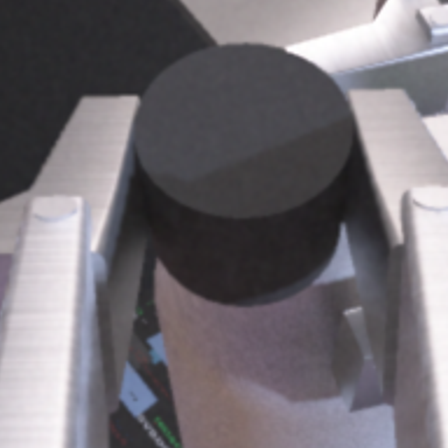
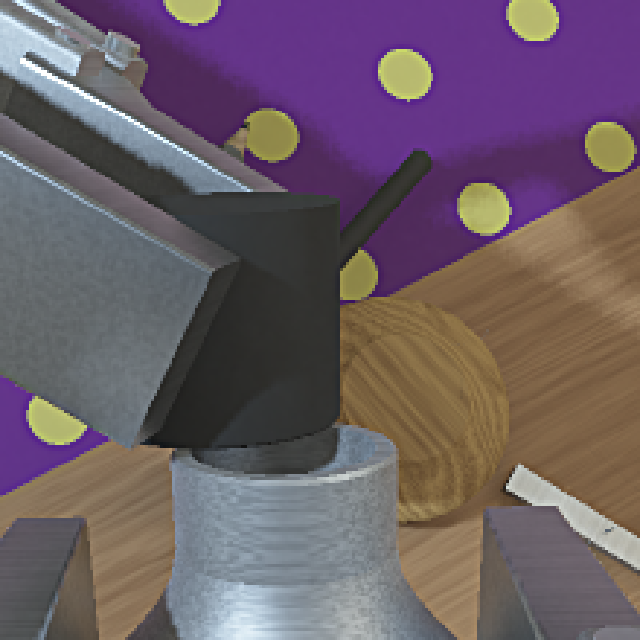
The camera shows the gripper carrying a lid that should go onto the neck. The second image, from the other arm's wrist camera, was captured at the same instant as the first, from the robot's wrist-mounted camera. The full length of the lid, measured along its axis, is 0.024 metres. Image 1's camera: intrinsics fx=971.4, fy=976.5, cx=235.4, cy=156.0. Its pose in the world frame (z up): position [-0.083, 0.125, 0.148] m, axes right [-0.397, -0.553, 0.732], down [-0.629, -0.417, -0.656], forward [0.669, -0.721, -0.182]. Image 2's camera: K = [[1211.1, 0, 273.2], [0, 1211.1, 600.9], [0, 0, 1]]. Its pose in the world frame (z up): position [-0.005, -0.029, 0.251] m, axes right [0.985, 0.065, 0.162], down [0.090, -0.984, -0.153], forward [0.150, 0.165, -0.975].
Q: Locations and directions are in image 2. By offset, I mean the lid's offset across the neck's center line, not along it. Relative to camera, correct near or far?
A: Near
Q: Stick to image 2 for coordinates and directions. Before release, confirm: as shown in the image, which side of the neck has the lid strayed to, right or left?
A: Left
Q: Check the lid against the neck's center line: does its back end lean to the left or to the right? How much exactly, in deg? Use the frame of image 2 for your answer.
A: 0 degrees
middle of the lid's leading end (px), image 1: (245, 221)
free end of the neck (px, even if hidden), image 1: (312, 160)
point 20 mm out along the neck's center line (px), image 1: (318, 76)
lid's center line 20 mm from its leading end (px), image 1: (243, 141)
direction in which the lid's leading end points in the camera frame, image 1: [0.02, 0.58, 0.81]
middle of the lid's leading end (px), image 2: (218, 416)
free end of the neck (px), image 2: (283, 447)
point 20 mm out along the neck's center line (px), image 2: (279, 252)
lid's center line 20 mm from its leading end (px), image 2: (210, 237)
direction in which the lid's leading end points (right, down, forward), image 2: [0.02, 0.92, 0.39]
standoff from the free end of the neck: 0.1 mm
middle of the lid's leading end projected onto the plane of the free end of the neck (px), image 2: (218, 417)
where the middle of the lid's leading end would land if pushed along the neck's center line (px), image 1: (245, 222)
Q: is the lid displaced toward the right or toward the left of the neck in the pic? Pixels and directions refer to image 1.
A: toward the left
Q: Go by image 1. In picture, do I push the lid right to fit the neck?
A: Yes
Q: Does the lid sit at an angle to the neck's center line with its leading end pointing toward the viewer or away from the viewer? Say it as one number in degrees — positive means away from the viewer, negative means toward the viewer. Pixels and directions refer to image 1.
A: 0
